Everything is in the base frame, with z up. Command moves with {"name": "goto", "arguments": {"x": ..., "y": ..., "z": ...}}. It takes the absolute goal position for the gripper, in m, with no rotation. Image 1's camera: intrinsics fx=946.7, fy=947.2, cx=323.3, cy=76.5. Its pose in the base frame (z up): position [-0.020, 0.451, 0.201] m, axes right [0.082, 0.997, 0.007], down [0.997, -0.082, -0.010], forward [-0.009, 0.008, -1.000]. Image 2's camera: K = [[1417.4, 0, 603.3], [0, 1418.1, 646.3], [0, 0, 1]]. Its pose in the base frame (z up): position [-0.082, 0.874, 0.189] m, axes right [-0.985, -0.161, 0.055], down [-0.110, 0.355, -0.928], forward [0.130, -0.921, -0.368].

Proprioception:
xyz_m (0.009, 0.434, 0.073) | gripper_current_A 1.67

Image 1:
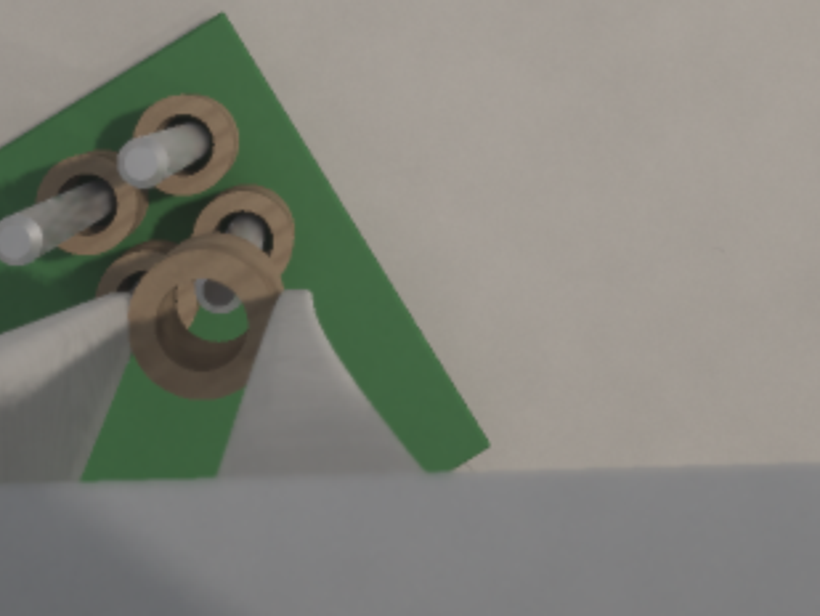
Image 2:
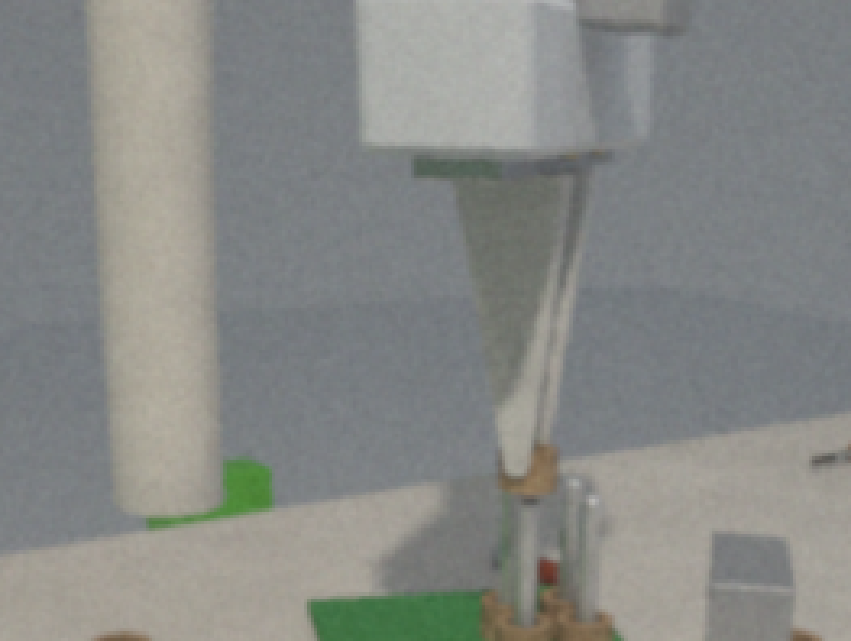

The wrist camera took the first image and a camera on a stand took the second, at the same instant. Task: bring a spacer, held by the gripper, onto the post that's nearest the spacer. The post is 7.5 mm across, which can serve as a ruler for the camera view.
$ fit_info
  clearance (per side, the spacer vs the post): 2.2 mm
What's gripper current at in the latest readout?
1.67 A
